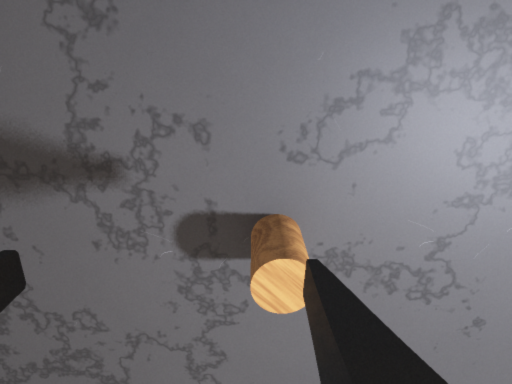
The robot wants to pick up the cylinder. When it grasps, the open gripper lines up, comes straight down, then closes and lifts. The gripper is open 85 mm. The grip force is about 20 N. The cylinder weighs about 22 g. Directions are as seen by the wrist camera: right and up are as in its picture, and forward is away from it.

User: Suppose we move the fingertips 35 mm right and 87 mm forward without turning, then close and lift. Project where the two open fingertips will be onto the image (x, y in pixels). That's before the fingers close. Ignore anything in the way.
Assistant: [194, 231] and [341, 235]

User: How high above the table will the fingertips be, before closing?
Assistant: 10 mm

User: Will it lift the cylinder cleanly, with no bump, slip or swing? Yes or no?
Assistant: Yes

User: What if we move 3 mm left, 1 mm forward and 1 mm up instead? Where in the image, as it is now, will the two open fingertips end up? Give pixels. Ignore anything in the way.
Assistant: [15, 265] and [294, 273]

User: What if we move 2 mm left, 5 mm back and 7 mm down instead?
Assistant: [3, 296] and [301, 304]

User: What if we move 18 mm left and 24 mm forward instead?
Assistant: [21, 251] and [247, 258]
